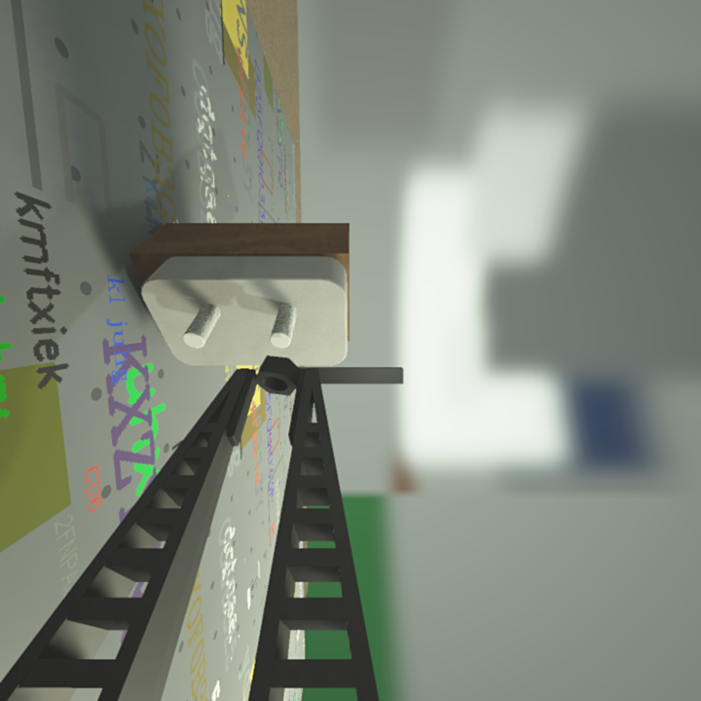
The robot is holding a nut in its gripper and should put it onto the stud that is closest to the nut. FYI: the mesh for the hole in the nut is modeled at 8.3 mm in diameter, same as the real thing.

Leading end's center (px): (281, 367)
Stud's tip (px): (280, 340)
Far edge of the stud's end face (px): (278, 347)
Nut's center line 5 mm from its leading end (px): (277, 379)
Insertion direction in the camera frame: [0.00, -0.67, 0.75]
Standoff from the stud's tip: 15.0 mm
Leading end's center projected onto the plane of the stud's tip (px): (288, 339)

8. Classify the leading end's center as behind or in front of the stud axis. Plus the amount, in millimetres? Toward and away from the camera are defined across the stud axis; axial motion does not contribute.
In front, 1.5 mm

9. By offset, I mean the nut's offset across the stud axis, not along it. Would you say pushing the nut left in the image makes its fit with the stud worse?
No

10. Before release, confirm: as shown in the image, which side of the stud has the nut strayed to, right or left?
Right

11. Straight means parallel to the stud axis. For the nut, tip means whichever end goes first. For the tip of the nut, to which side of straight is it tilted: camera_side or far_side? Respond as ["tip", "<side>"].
["tip", "camera_side"]

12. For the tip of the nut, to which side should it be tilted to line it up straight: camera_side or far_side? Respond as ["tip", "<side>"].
["tip", "far_side"]

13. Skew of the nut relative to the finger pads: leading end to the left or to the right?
Right
